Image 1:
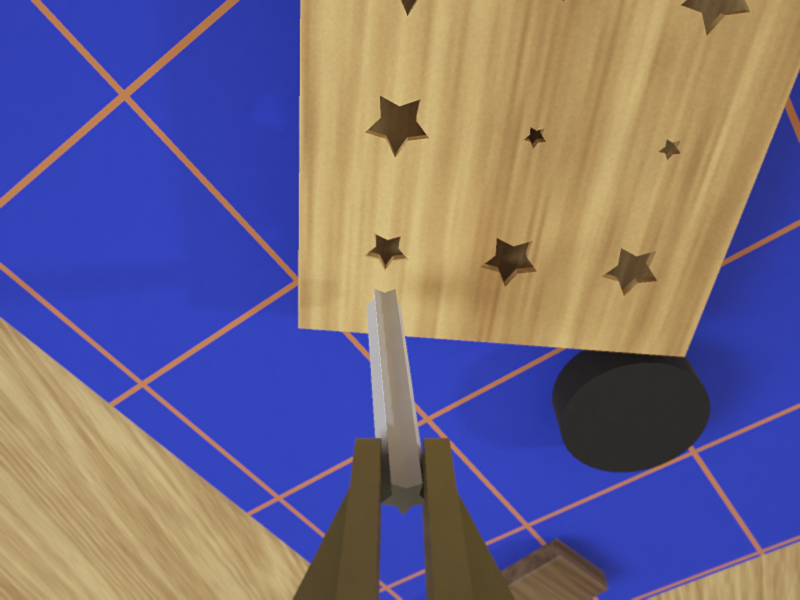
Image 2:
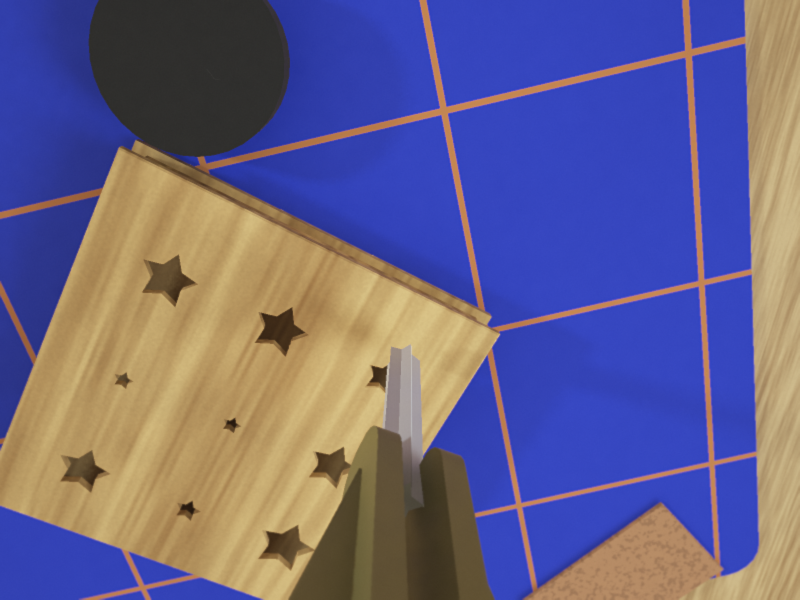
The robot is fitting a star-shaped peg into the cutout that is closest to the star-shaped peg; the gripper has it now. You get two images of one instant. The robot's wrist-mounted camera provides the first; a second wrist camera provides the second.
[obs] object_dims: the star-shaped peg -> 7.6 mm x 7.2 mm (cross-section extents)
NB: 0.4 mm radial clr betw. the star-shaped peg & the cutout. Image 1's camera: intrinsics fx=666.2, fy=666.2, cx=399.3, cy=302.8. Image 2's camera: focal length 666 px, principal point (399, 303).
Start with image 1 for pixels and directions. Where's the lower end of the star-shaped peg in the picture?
(383, 301)

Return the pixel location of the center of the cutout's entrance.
(386, 251)

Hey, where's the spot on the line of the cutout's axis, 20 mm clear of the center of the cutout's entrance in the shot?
(384, 300)

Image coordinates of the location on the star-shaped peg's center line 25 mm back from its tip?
(391, 373)

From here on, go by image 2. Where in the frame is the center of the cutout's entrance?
(384, 378)

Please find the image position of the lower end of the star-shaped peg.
(403, 357)

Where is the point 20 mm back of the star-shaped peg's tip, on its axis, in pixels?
(401, 397)

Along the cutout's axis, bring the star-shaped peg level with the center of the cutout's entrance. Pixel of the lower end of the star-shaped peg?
(401, 347)

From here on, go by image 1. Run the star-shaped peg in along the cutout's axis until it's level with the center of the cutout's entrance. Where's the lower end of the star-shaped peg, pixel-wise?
(384, 287)

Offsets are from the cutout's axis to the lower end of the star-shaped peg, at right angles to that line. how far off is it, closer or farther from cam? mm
farther, 9.2 mm

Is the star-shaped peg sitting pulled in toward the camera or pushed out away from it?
Pushed out away from the camera, 9.2 mm.

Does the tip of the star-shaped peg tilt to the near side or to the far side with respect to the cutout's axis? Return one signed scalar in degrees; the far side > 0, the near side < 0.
0
